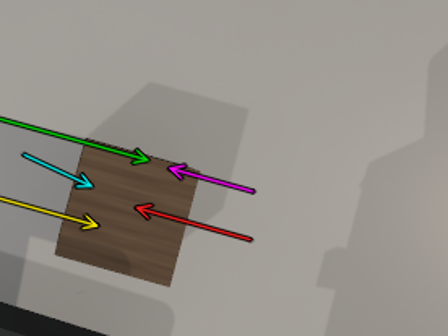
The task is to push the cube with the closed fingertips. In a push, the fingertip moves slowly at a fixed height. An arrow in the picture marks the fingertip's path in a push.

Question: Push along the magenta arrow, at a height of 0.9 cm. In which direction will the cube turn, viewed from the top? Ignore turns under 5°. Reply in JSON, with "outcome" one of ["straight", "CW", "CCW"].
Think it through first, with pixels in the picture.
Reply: The push goes from (253, 191) to (170, 168).
In the picture, it goes mostly left.
The center of mass is at (123, 205).
The push's line passes above the center of mass.
Pushing left, above the center of mass, turns it counterclockwise.
Answer: {"outcome": "CCW"}
